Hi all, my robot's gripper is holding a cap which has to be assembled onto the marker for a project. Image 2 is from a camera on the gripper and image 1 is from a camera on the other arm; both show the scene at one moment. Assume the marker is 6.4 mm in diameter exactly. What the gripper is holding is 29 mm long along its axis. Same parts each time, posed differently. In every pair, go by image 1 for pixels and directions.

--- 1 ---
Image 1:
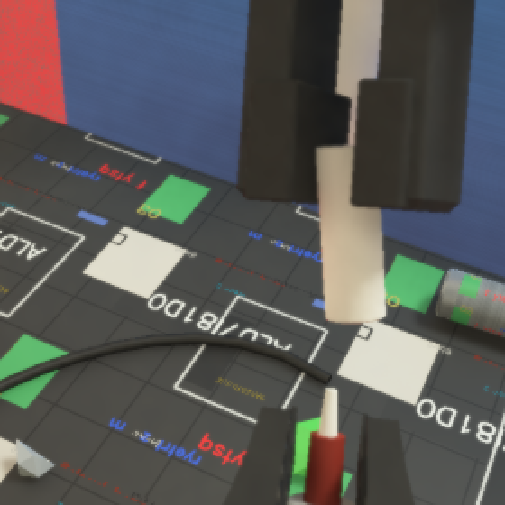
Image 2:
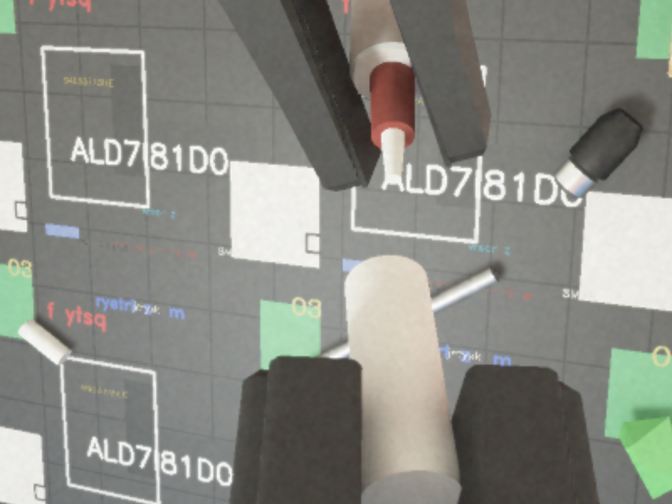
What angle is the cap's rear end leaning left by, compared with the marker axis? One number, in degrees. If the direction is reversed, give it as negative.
8
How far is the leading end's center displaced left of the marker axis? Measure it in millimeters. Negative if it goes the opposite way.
-3.0
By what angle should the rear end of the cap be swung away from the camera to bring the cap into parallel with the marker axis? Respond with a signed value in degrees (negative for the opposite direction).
7
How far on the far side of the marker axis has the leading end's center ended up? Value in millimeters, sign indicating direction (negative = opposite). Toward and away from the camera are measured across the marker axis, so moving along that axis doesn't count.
5.1
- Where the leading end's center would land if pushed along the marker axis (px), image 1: (349, 386)

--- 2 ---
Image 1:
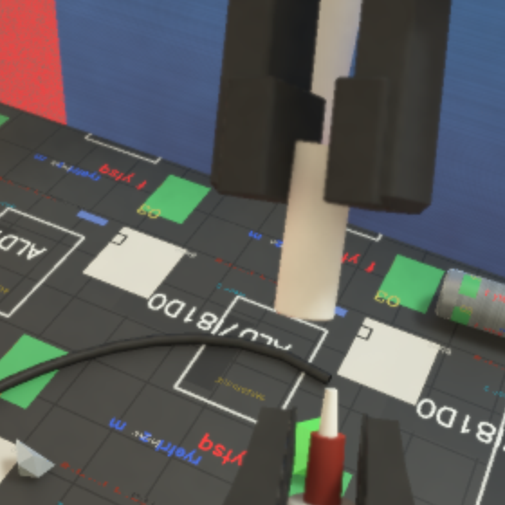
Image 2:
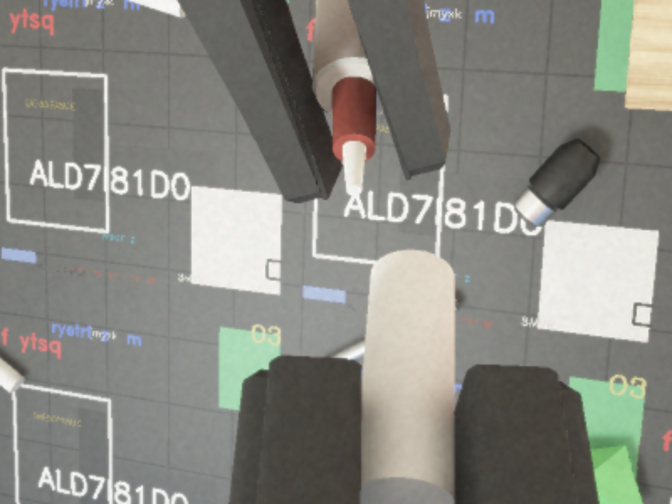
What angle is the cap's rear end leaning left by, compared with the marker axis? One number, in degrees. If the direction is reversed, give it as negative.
-3
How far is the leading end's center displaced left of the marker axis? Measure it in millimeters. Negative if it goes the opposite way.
5.7
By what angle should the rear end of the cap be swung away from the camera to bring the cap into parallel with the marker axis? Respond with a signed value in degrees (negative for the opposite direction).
5
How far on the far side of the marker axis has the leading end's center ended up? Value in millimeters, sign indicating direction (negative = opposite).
5.2
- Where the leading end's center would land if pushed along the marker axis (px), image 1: (298, 380)

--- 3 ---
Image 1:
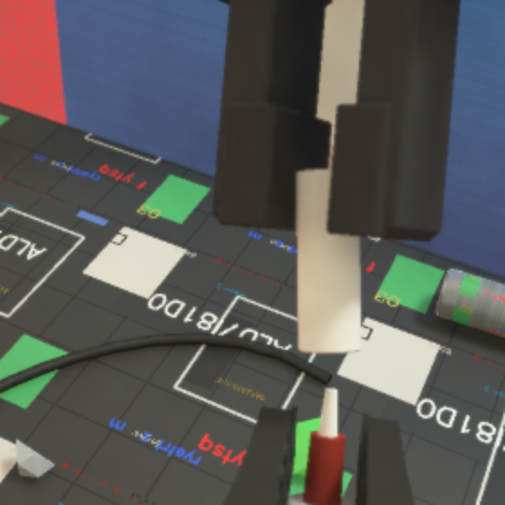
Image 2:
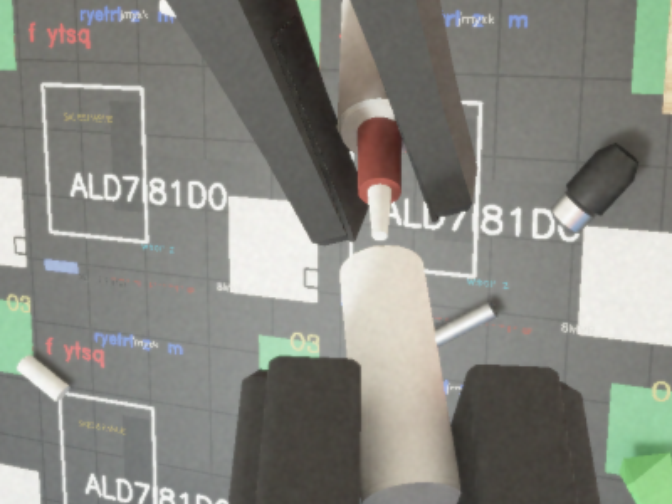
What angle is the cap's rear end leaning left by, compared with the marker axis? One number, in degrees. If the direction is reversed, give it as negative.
6
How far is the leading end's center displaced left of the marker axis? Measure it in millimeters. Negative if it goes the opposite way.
0.8
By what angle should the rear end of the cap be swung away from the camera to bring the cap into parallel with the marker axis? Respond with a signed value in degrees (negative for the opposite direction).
-2
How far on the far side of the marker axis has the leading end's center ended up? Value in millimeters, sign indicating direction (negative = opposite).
-1.6
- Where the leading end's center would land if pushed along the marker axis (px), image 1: (326, 390)
